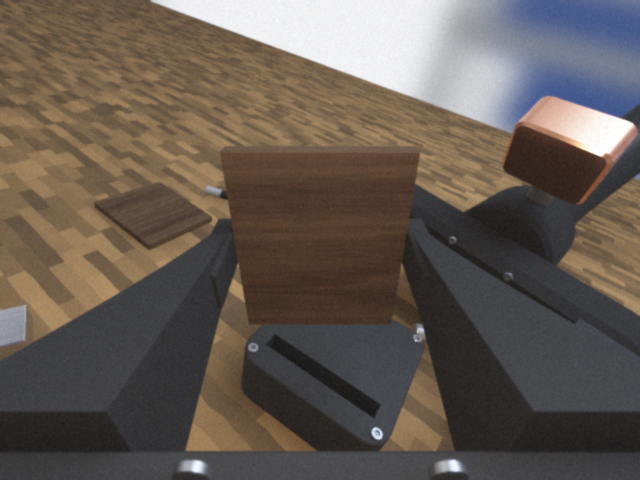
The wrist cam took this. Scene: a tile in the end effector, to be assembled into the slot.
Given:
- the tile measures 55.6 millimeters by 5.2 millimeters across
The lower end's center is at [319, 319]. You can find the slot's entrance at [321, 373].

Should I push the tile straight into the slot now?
No. Tilt the tile's upper end 12° right, pivoting on its lower end. Roll it 30° clockwise, as seen from its upper end. Shift the tile 7.8 mm right. Then slide it straight in.
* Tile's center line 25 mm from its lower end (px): [319, 270]
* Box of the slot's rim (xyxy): [265, 334, 380, 418]
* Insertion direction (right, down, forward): [-0.20, 0.78, 0.60]
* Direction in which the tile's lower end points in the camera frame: [0.00, 0.84, 0.55]
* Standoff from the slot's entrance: 34.5 mm
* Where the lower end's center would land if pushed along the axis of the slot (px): [305, 367]
